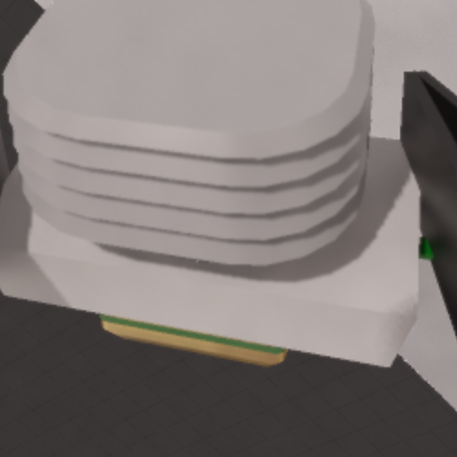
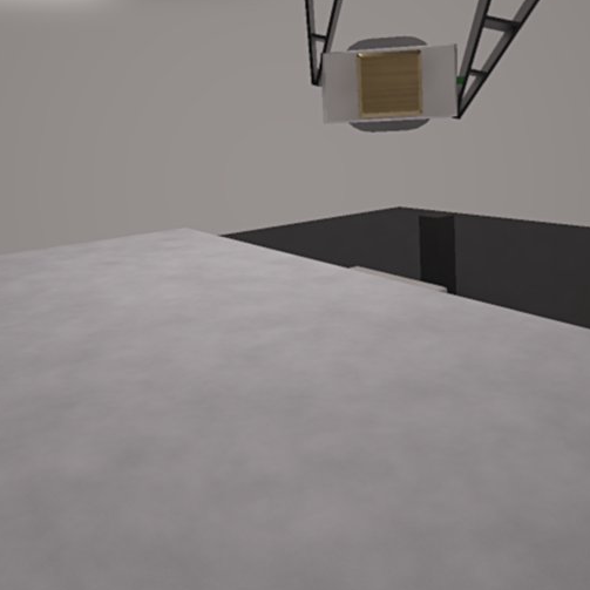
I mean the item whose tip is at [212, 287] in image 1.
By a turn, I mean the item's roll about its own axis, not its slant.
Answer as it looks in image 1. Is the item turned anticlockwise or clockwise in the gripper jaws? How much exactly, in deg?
clockwise, 16°
